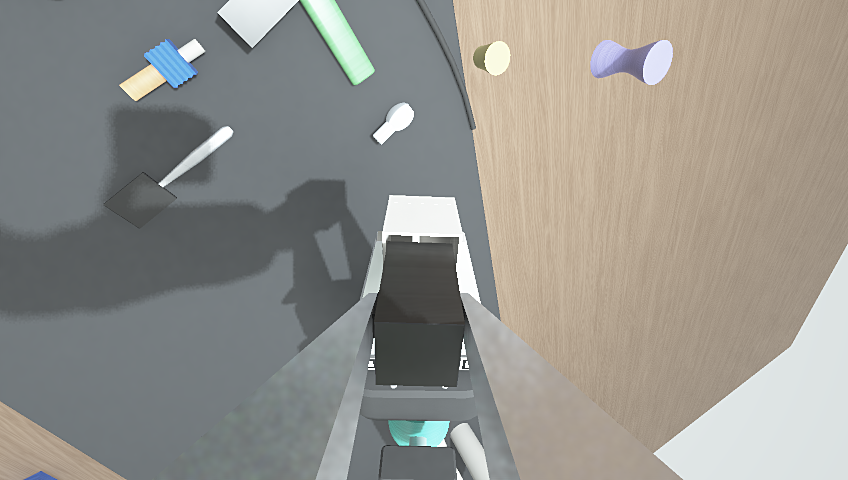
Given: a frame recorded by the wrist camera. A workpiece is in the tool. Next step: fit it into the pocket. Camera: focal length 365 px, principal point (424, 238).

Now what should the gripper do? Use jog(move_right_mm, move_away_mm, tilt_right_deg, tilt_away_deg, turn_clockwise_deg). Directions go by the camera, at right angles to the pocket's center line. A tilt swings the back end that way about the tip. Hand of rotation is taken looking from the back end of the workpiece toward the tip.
jog(1.1, -1.0, 0, 0, 0)
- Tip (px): (418, 269)
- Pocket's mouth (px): (421, 267)
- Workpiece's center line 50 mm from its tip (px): (417, 353)
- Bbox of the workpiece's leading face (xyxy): [387, 240, 452, 295]
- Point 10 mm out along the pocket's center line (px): (421, 279)
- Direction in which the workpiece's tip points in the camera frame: [-0.01, -0.47, 0.88]
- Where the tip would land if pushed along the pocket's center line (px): (418, 268)
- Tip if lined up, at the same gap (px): (421, 267)
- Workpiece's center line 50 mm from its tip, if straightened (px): (418, 353)
